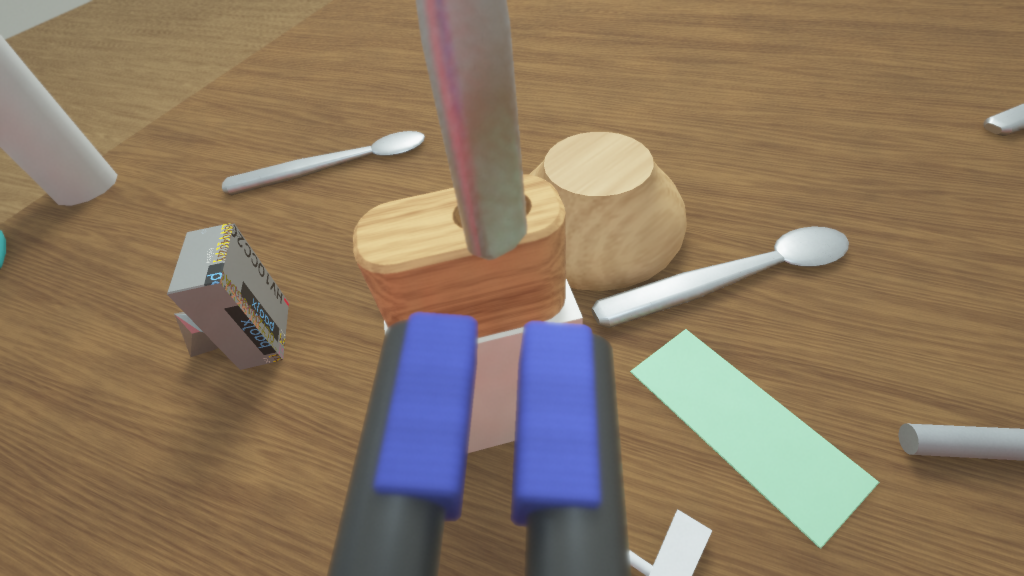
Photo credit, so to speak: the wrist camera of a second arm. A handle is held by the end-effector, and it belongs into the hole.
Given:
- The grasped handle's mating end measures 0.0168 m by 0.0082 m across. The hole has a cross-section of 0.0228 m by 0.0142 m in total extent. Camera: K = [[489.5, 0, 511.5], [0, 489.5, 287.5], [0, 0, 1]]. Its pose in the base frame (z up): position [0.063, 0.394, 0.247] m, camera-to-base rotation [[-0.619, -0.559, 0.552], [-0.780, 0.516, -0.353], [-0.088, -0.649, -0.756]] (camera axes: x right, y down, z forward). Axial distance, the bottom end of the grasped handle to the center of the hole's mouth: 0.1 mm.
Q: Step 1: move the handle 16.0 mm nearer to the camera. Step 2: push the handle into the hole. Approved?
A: No. That move goes the wrong way. Roll the handle 20° clockwise, as seen from its rear end. Move the handle 16.0 mm further from the camera. Then slide it straight in.

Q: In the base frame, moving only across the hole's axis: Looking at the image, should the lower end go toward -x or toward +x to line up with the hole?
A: +x

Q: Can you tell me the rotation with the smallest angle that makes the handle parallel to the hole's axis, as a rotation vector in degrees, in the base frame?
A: [0, 0, 0]

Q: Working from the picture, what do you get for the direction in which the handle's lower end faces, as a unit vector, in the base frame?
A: [0.00, 0.00, -1.00]

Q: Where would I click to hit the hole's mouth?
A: [492, 209]

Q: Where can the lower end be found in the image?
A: [499, 248]

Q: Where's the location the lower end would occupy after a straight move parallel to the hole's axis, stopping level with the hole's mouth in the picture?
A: [499, 249]

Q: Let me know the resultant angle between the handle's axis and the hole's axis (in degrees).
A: 0°
